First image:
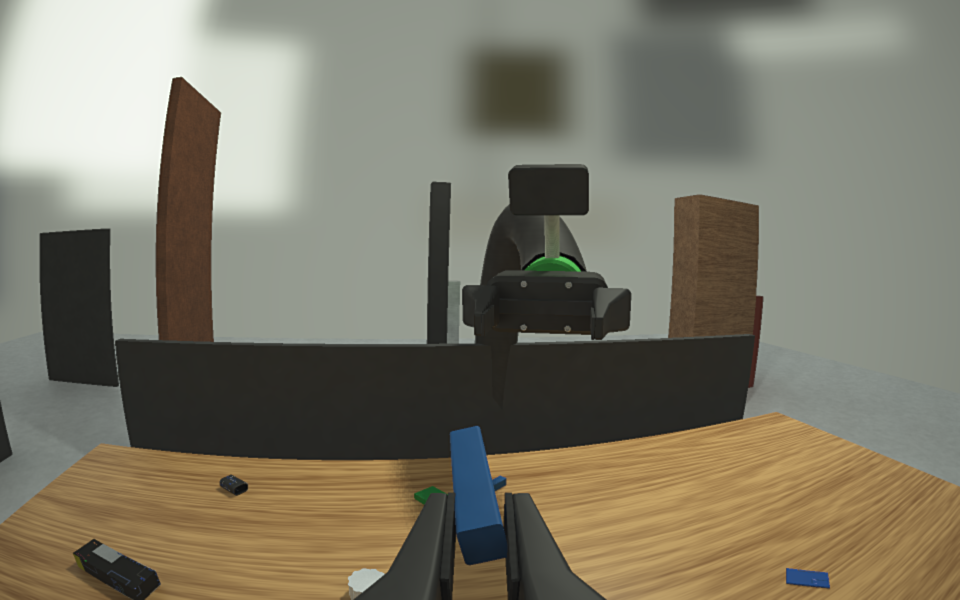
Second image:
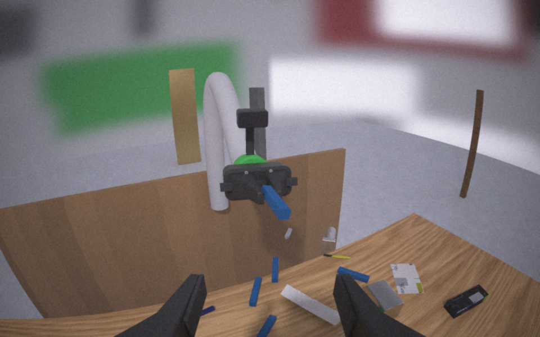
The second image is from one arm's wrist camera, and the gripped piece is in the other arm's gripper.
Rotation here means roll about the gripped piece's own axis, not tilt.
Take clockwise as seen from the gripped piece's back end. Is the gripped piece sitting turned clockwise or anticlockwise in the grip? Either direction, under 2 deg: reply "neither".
anticlockwise
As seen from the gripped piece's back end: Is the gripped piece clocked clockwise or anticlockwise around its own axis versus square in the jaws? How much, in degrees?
12 deg anticlockwise
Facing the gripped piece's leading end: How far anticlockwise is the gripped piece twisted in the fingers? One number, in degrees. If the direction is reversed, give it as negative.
-12
